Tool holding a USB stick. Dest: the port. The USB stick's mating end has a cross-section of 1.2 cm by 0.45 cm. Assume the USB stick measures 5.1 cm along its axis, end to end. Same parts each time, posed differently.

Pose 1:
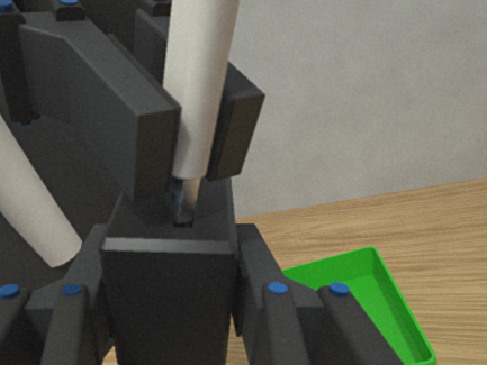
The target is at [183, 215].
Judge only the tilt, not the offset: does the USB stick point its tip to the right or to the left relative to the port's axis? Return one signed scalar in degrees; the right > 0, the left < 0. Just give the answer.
-9
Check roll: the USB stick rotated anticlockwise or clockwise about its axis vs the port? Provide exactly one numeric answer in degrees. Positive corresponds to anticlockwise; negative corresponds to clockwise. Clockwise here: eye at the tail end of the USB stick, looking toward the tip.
+34
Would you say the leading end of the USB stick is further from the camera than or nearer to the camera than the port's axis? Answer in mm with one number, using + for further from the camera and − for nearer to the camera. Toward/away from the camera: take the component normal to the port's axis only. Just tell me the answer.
0
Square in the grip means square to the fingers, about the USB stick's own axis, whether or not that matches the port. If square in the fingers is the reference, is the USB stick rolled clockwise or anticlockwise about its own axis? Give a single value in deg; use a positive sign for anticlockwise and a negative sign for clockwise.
0
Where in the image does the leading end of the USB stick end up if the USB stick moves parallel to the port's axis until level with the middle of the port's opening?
[173, 215]

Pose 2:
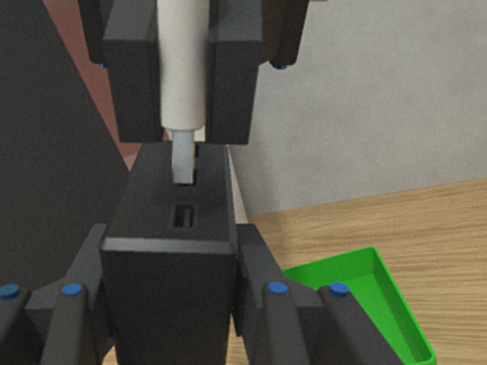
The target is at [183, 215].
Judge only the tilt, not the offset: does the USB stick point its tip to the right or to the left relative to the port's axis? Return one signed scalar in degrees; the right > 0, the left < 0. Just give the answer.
0
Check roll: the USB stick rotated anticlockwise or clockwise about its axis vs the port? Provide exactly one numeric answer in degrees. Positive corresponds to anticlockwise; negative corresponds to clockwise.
0
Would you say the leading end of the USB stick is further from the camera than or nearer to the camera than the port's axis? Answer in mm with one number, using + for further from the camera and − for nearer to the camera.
0
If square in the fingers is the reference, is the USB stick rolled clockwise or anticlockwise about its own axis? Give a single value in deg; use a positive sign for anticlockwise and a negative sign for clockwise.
0
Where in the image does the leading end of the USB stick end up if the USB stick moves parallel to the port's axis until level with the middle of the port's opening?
[183, 215]

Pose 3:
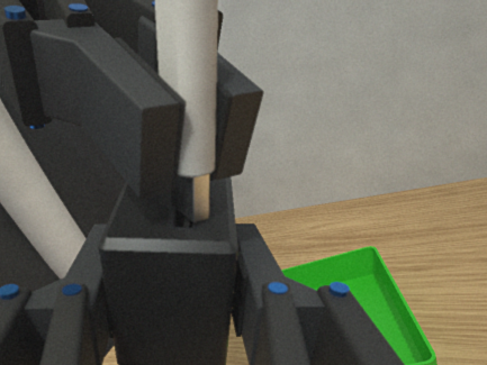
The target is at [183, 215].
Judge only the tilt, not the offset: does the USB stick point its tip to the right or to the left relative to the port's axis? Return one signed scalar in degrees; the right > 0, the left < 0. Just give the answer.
+2
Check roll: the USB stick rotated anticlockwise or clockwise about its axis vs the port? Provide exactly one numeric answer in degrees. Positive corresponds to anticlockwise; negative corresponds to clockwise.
+33
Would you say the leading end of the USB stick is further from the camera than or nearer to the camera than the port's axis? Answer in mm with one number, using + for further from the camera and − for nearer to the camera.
+1
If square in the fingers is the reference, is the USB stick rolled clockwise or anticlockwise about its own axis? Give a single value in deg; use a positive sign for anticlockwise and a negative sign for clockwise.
0
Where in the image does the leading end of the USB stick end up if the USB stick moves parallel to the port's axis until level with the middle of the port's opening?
[189, 214]

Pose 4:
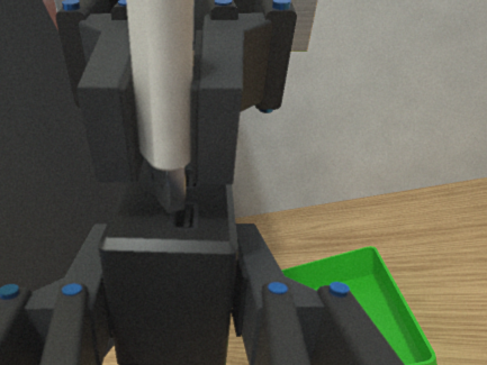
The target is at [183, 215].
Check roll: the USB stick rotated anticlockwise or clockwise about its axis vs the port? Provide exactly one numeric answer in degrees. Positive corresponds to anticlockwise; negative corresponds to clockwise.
+31
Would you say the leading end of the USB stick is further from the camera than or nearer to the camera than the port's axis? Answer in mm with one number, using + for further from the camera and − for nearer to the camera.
0
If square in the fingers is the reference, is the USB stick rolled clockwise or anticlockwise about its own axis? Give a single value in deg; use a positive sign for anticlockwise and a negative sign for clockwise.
+31
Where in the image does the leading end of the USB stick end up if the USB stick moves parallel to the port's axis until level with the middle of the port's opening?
[166, 215]

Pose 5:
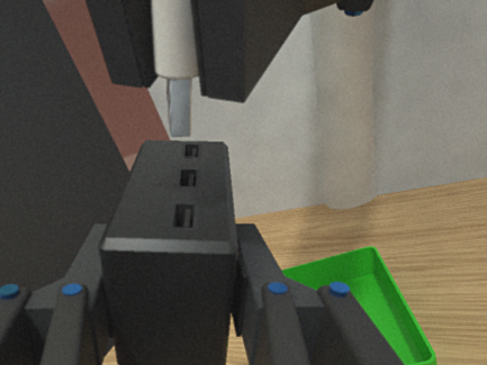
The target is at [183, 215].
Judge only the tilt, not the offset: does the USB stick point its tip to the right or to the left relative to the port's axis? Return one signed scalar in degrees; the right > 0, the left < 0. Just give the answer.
0
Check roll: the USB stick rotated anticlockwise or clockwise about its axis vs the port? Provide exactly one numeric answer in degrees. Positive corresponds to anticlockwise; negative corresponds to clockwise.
+9
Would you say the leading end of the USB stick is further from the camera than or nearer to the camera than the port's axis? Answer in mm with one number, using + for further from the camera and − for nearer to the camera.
+2
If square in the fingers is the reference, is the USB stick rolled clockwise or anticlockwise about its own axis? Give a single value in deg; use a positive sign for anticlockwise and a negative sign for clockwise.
+32
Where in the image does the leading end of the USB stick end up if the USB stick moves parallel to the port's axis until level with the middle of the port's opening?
[179, 211]

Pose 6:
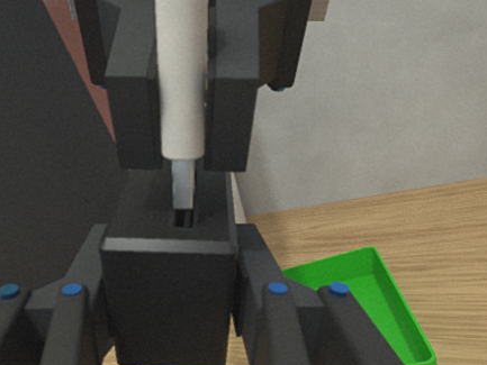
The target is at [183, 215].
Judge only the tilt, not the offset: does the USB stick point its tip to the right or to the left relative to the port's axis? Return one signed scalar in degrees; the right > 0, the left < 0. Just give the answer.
+1
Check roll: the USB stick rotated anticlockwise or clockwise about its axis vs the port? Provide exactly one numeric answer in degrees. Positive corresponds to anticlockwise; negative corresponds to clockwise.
0
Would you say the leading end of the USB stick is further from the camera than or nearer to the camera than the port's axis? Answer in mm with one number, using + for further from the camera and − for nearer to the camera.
-1
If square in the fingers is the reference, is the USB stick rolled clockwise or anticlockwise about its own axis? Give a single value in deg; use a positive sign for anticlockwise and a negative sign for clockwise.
0
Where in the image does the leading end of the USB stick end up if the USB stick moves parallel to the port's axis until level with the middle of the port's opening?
[184, 218]

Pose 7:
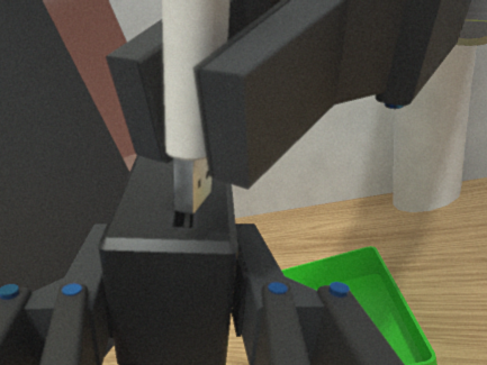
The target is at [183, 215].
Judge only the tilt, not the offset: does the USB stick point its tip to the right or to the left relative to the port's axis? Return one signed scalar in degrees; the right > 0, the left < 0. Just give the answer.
0
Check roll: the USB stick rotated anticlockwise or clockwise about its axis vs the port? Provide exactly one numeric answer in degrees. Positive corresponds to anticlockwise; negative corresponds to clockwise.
-19
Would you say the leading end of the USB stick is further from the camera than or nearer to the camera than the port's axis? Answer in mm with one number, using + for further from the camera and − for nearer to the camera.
-9
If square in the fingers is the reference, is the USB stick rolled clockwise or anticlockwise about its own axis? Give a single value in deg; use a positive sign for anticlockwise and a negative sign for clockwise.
+17
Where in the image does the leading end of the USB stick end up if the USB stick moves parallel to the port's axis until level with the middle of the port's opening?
[192, 233]

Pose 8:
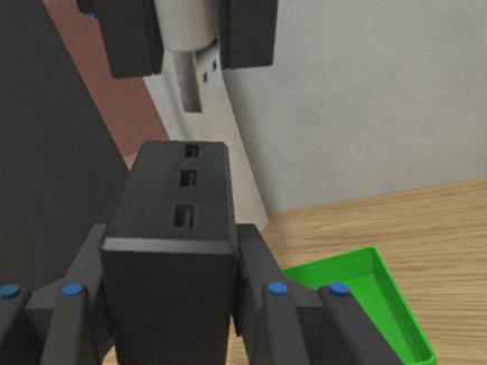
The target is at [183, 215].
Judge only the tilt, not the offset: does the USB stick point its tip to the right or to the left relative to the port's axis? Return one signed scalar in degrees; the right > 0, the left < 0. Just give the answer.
+11
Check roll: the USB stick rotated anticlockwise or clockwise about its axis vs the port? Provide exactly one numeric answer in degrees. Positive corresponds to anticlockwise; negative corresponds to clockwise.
-21
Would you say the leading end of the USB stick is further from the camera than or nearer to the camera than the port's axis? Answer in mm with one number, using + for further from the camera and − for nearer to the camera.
0
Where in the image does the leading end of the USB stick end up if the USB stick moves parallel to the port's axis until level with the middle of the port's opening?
[200, 215]
